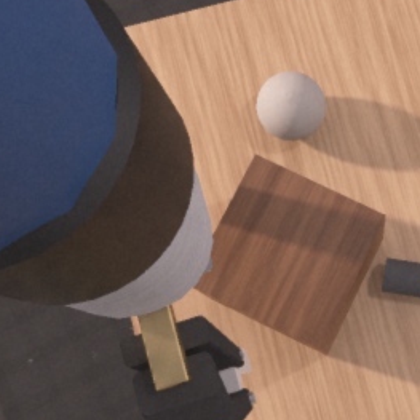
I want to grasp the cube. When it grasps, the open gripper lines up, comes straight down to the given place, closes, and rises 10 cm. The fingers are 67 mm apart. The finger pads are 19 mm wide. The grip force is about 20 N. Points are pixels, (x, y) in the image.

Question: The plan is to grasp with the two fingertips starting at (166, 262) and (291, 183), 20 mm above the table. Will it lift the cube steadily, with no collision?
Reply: No
